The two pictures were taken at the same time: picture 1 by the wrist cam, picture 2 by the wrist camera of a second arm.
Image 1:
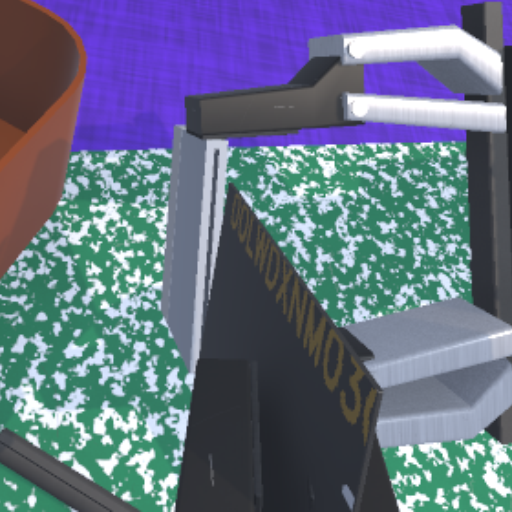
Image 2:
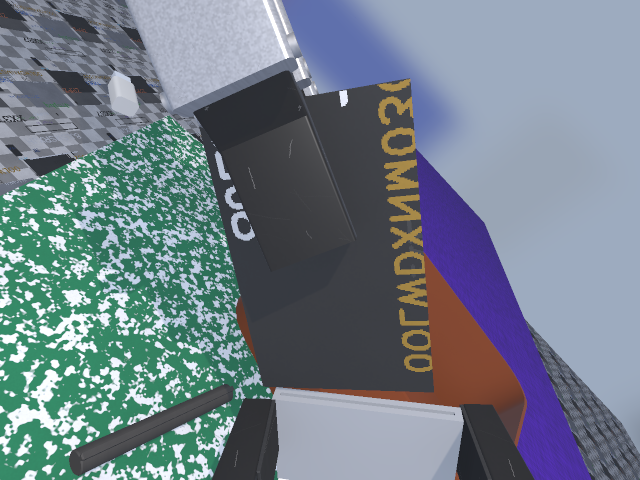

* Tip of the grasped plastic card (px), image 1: (212, 288)

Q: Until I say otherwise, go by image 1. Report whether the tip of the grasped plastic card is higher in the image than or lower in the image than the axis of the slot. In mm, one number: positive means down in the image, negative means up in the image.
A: 6.5

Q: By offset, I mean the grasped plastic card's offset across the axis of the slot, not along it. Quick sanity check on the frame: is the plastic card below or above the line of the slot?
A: Below
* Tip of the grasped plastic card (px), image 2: (343, 388)

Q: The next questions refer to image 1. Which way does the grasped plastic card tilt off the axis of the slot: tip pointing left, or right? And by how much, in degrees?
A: Right, 2°

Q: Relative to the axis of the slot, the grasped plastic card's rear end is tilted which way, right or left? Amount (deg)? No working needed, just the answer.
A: Left, 2°
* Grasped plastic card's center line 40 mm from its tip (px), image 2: (324, 271)
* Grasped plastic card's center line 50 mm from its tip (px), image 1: (265, 415)
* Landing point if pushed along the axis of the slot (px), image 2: (343, 401)
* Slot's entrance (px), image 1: (209, 257)
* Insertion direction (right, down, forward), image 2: [0.01, 0.93, 0.36]

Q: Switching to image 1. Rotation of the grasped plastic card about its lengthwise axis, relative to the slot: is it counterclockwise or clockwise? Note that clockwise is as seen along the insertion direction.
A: Clockwise
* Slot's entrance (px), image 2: (364, 403)

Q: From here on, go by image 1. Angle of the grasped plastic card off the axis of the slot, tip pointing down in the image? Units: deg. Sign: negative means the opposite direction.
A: -8
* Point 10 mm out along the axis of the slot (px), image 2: (365, 377)
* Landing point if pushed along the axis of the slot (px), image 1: (208, 282)

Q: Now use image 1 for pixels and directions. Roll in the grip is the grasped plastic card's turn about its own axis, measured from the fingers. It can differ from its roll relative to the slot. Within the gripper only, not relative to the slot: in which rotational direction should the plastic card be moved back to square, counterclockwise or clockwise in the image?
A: Counterclockwise

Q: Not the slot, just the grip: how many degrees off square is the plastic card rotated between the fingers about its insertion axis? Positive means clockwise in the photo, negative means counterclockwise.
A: 9°
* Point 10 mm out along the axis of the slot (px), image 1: (218, 267)
